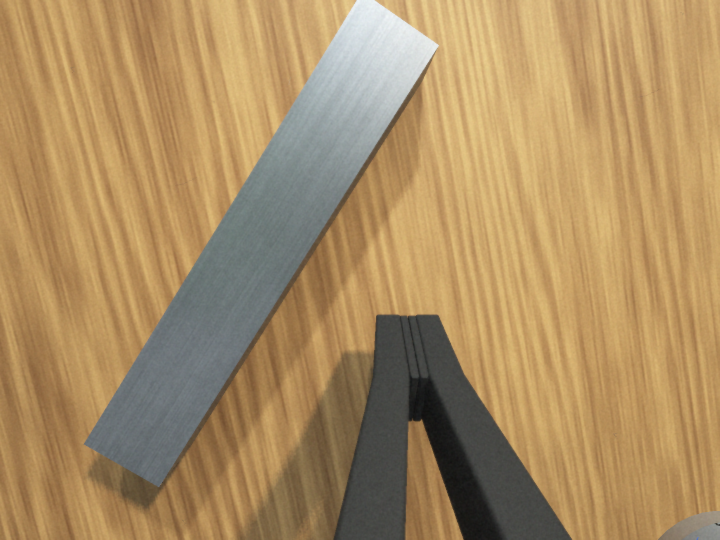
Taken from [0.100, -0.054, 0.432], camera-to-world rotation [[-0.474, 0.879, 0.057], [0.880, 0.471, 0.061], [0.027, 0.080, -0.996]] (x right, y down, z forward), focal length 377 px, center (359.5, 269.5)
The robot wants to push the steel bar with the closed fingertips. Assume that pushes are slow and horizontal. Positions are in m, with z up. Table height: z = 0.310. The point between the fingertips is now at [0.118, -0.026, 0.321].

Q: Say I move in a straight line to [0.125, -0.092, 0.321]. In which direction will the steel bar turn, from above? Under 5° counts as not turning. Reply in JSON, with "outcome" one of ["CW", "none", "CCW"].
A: {"outcome": "CW"}
